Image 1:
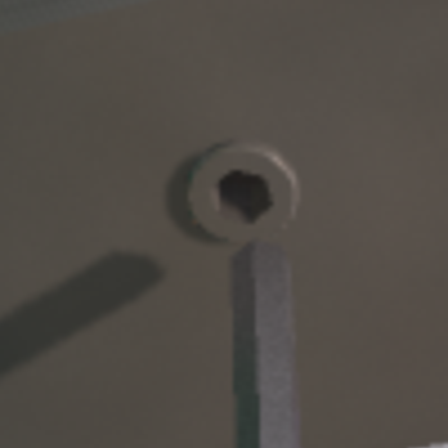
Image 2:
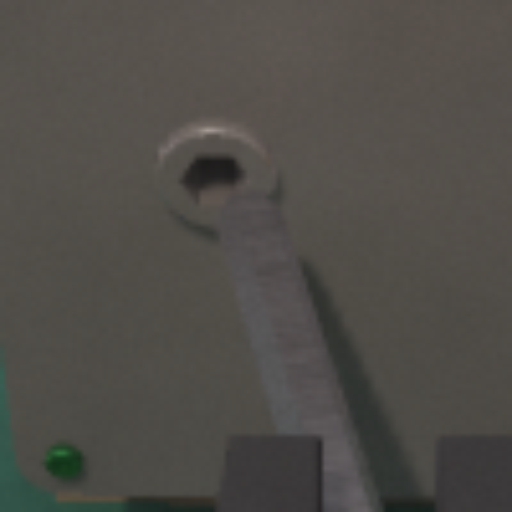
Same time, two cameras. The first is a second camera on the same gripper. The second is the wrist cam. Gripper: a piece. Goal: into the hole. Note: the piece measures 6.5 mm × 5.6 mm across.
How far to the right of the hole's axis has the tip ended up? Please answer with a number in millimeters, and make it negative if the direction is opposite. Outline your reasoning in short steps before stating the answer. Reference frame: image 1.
Tip at (260, 259), hole at (241, 197)
Gap along the axis ≈ 7.4 mm
Pushed straight in, it lands at (262, 222)
Its miss has a component of 22.3 px to the right
Scale that way ≈ 9.38 px/mm
Offset = 22.3 / 9.38 = 2.4 mm
Answer: +2.4
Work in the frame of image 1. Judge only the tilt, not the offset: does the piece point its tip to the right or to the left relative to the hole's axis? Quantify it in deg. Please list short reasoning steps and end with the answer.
Tip at (260, 259)
20 mm back along its center line: (266, 406)
If it were straight, that would be at (255, 371)
The difference has a component of 13.7 px to the right
At about 10.49 px/mm, that's 13.7 / 10.49 = 1.3 mm
Its back end leans asin(1.3 / 20) = 4° that way, so its tip points to the left
Answer: Left, 4°
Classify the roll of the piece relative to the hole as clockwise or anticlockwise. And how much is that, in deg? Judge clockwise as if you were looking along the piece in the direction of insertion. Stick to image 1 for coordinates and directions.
0°
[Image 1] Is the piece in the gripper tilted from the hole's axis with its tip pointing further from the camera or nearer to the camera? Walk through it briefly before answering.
If it were straight, the piece would be seen about 32° from end-on
It's seen about 45° from end-on
Its back end leans 45 - 32 = 13° further from the camera, so its tip points nearer to the camera
Answer: Nearer
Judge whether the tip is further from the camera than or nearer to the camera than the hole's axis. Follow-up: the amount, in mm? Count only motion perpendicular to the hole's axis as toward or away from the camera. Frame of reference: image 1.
Further, 3.0 mm
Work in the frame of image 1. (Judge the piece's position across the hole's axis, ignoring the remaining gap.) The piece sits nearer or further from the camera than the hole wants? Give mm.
Further, 3.0 mm.
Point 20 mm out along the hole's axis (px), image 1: (234, 300)
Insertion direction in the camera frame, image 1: [0.00, -0.44, 0.90]
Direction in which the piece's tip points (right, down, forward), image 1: [-0.05, -0.62, 0.78]
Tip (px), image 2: (247, 213)
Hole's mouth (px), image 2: (215, 181)
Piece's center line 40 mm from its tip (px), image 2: (334, 488)
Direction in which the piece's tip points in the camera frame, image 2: [-0.22, -0.43, 0.88]
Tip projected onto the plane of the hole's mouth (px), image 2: (250, 169)
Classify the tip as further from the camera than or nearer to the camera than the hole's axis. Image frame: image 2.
Nearer
